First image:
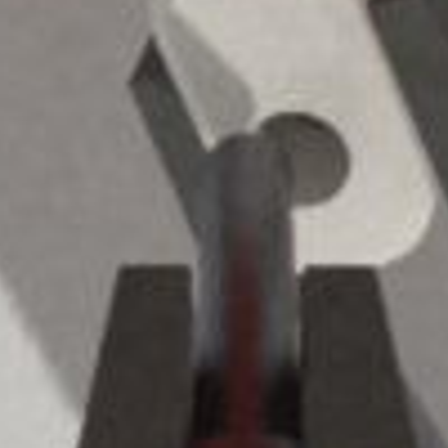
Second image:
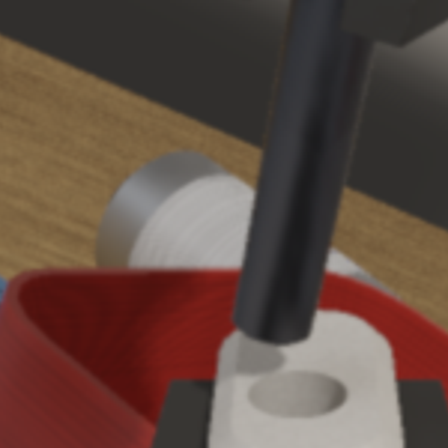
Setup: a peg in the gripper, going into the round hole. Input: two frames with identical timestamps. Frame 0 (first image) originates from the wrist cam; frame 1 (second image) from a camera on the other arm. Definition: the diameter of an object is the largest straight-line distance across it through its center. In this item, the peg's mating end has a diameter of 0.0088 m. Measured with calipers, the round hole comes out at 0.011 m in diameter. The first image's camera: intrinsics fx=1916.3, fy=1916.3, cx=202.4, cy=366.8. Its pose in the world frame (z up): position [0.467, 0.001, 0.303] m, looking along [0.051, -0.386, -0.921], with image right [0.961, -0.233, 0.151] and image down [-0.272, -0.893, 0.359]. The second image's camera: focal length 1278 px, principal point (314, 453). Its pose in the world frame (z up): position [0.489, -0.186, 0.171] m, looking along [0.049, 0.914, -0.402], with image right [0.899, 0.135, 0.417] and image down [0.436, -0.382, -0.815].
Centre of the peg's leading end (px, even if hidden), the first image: (246, 171)
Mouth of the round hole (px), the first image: (297, 160)
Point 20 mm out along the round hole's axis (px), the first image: (259, 264)
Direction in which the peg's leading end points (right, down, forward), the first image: [0.02, -0.54, 0.84]
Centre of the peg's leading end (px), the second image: (271, 327)
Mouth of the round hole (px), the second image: (297, 393)
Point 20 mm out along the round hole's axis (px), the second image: (296, 218)
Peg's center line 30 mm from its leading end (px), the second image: (327, 53)
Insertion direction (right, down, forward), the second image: [0.00, 0.86, 0.52]
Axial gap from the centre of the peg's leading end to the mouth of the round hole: 6.4 mm
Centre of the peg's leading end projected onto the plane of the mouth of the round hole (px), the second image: (272, 380)
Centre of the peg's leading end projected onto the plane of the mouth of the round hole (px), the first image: (259, 140)
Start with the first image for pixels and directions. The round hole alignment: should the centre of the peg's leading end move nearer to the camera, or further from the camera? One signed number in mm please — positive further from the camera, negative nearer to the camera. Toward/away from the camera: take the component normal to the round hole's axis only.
0.6
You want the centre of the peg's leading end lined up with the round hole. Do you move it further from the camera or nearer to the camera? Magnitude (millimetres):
Further, 0.6 mm
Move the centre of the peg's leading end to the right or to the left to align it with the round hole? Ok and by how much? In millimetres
Right, 4.2 mm
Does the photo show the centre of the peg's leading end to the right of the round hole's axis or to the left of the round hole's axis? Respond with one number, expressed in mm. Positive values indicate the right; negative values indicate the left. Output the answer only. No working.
-4.2
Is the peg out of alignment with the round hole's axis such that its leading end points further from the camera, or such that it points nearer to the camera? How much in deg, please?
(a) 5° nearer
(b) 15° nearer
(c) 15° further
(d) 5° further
d
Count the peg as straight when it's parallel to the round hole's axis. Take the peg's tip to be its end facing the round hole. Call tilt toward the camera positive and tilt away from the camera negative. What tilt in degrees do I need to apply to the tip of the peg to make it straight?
+5°
